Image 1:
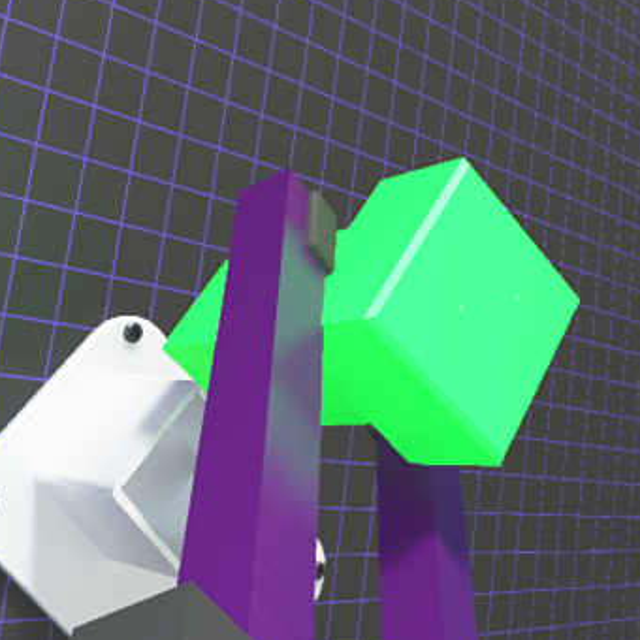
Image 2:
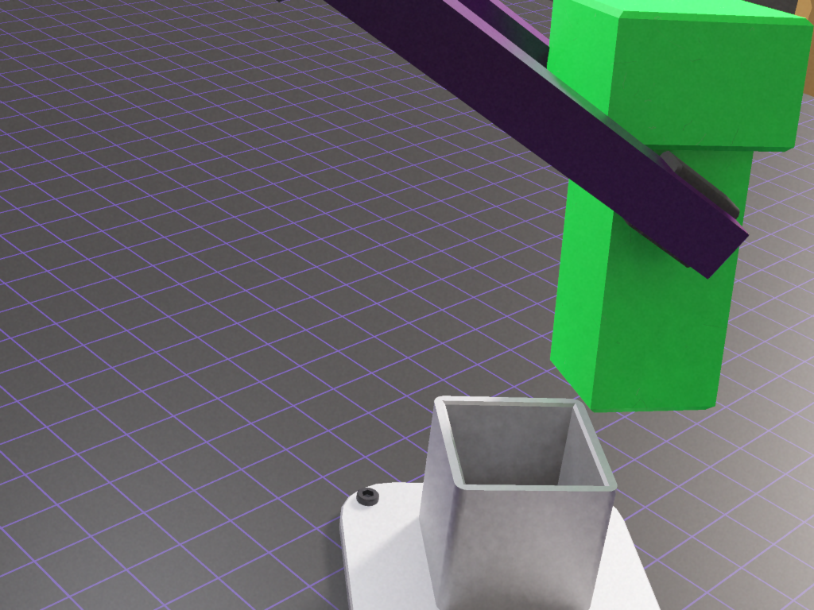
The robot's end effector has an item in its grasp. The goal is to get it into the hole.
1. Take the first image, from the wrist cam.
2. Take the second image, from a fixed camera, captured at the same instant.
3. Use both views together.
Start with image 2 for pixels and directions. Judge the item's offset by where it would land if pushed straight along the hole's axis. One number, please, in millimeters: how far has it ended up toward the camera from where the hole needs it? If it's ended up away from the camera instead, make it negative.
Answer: -21 mm
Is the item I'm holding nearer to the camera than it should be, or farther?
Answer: It's farther than it should be.
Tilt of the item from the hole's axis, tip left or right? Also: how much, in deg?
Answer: 4 degrees right
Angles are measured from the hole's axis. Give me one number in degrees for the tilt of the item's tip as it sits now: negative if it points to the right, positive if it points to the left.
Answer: -4°
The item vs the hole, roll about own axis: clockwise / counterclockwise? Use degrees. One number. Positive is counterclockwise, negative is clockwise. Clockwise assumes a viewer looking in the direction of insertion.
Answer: +4
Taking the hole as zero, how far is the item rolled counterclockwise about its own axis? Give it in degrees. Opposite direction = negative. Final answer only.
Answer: +4
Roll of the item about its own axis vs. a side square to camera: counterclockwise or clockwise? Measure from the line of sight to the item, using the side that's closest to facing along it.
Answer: counterclockwise
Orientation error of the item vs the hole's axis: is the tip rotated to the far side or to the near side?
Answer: near side
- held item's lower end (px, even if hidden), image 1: (232, 342)
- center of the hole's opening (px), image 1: (196, 480)
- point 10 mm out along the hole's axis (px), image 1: (231, 487)
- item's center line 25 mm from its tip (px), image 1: (310, 331)
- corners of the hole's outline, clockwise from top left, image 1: (200, 392), (261, 472), (192, 571), (122, 490)
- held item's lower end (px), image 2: (629, 388)
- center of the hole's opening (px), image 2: (522, 441)
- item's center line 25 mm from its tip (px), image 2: (646, 254)
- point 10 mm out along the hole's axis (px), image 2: (531, 391)
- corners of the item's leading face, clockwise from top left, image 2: (557, 368), (660, 366), (705, 409), (594, 412)
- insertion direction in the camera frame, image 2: [-0.10, 0.87, 0.48]
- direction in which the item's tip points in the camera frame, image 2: [-0.06, 0.94, 0.33]
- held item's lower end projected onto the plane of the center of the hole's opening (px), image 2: (627, 397)
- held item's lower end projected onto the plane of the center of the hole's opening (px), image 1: (225, 341)
